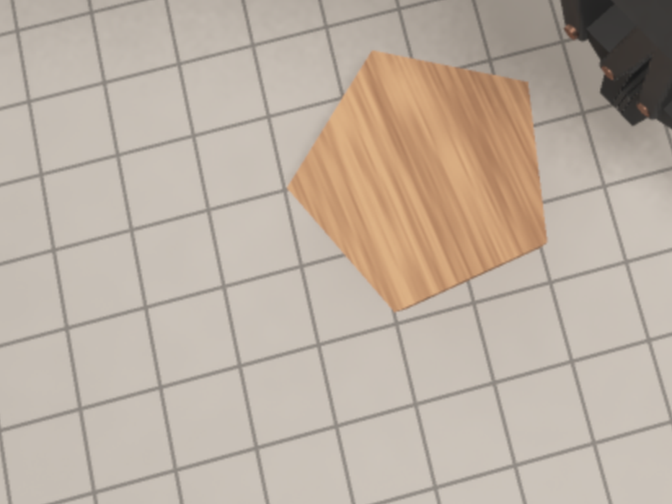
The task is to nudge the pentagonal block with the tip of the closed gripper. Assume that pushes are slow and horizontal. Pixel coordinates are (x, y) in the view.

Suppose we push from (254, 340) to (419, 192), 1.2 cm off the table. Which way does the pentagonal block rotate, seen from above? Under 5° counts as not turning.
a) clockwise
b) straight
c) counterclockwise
b
